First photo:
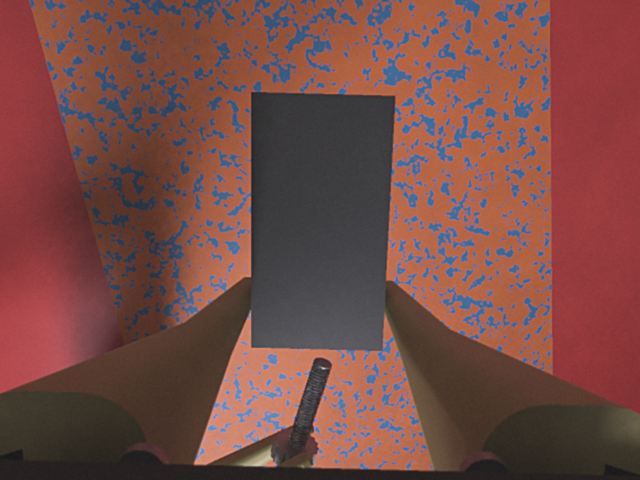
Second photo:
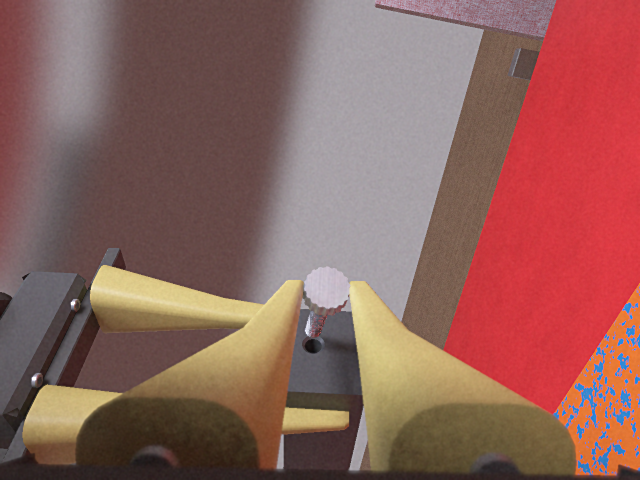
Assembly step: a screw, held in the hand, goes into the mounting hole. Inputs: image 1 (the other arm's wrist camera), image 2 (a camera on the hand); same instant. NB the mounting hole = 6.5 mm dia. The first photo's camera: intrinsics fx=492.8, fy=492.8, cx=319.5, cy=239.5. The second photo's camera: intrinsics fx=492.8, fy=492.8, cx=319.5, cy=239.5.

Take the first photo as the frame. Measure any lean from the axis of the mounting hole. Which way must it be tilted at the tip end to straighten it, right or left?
left
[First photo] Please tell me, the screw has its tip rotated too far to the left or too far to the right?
Too far to the right.
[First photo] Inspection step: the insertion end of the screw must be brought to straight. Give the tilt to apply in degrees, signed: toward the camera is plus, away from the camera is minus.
-5°
